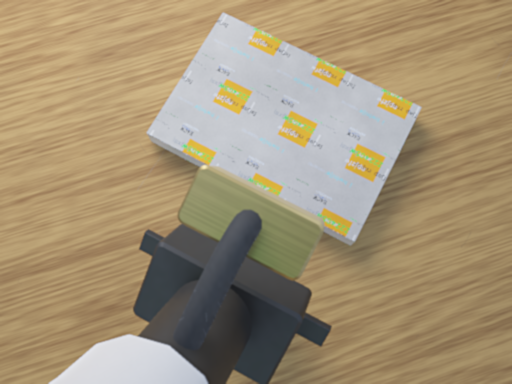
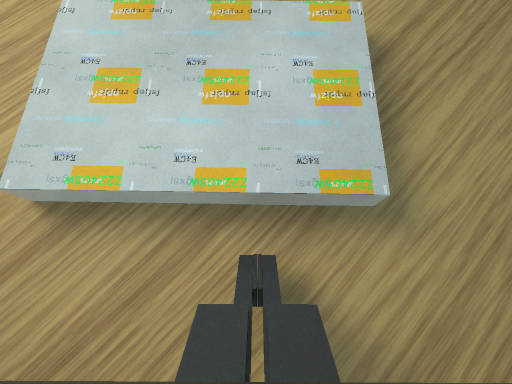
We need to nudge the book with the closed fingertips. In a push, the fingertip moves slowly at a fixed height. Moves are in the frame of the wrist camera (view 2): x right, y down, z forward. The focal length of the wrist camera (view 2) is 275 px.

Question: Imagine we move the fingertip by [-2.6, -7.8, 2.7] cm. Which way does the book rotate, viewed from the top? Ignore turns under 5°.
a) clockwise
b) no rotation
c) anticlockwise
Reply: b

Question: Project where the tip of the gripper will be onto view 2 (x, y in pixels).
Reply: [210, 110]

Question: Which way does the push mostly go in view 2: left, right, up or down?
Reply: up

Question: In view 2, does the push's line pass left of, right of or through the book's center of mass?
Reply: Through it

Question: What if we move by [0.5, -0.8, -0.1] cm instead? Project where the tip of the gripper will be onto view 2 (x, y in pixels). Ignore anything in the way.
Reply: [268, 244]
